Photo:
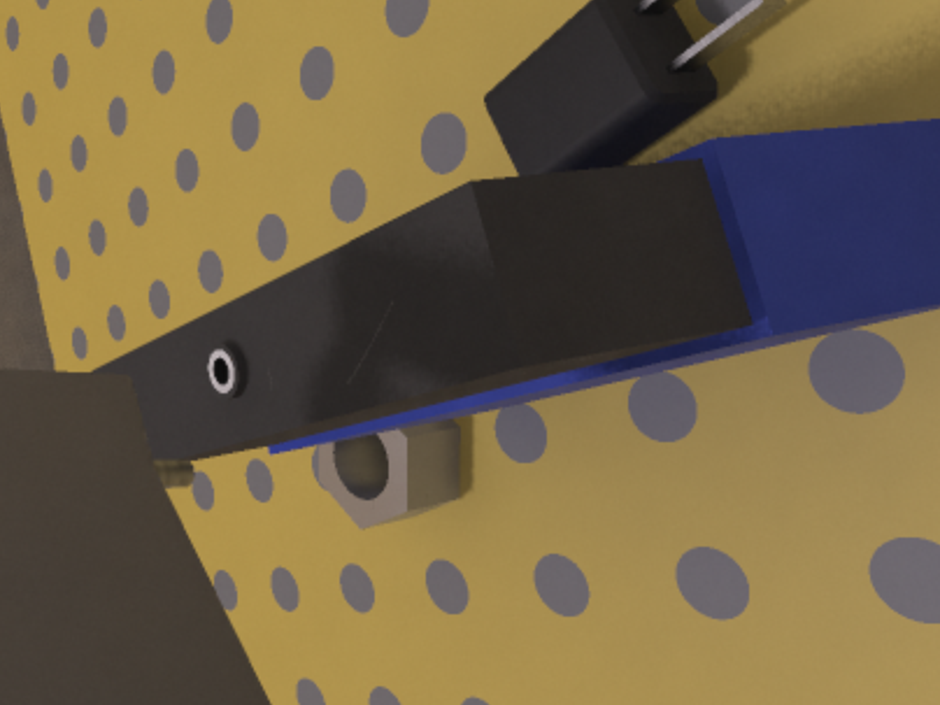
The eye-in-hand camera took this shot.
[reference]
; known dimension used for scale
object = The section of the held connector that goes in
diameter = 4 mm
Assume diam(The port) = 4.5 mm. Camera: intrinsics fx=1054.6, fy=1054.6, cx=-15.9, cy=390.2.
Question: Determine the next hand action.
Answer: Tilt the held connector's tail end 8 deg down in the image, pivoting on its tip. Shift the held connector 1.4 cm up in the image and 1.4 cm farther from the camera. Then guide it straight in.
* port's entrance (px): (221, 371)
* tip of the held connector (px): (189, 472)
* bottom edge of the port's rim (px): (224, 385)
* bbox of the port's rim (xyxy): [213, 357, 229, 385]
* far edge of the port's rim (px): (213, 373)
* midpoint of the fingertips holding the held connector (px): (42, 457)
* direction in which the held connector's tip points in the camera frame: [0.94, -0.01, 0.35]
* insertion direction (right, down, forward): [0.92, -0.14, 0.35]
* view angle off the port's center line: 57 deg

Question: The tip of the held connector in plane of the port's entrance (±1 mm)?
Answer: no
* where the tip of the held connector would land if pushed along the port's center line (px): (292, 452)
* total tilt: 8 deg
